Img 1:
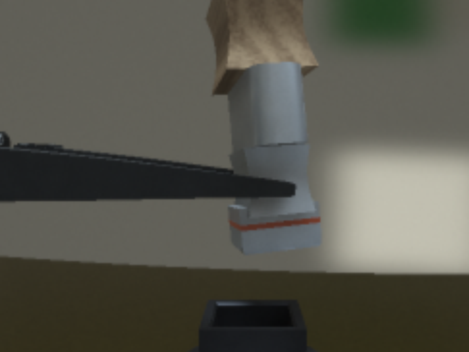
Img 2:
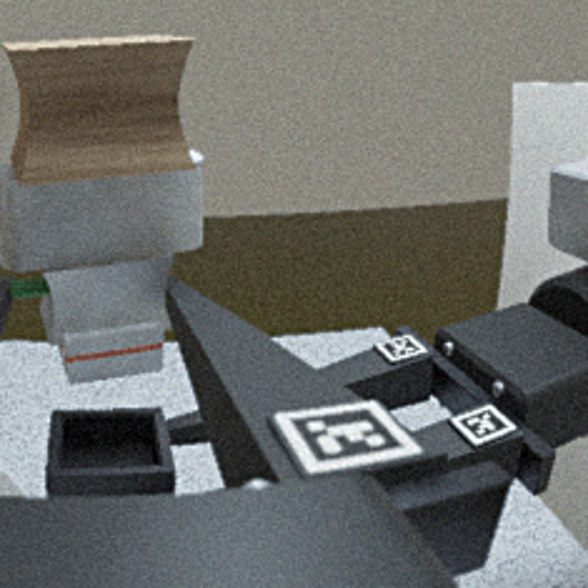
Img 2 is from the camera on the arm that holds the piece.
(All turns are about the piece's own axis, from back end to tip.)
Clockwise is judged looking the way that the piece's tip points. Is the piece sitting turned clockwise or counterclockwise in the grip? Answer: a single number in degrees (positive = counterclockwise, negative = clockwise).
+11
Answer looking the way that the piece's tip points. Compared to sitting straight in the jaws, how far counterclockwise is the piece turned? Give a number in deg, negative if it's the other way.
+11
